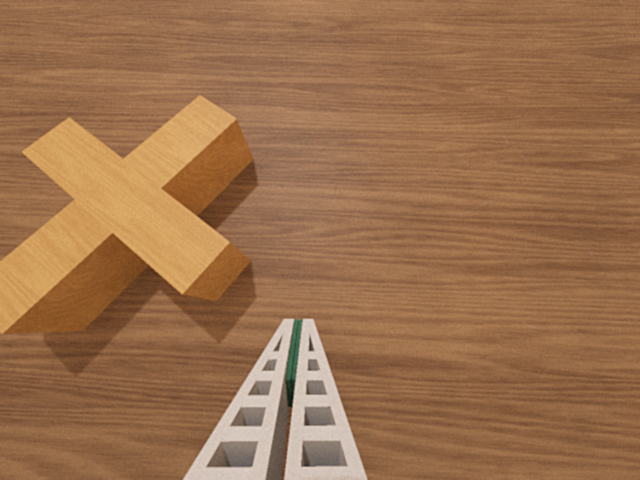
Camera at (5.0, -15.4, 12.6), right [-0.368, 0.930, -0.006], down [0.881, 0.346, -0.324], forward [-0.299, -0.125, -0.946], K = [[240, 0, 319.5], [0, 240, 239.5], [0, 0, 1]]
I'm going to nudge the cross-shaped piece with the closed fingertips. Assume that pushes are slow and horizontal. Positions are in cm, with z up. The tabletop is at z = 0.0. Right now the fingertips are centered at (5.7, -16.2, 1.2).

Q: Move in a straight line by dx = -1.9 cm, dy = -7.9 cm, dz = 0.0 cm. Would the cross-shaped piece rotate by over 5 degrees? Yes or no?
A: No

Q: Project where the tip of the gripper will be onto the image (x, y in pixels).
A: (170, 233)

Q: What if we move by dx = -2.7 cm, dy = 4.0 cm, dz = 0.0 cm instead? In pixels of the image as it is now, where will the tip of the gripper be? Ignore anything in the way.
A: (402, 307)

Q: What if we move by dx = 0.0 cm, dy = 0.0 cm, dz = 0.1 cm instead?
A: (299, 331)
